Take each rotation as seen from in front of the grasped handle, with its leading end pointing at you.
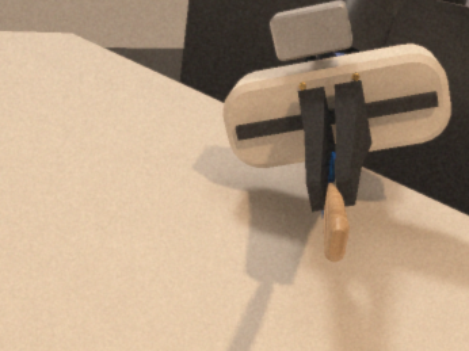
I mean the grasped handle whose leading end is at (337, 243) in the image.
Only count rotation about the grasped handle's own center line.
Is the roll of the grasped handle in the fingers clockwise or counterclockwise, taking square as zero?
Clockwise
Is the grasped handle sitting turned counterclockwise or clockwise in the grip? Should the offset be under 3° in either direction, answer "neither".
Clockwise
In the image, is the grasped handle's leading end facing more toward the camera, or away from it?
Toward
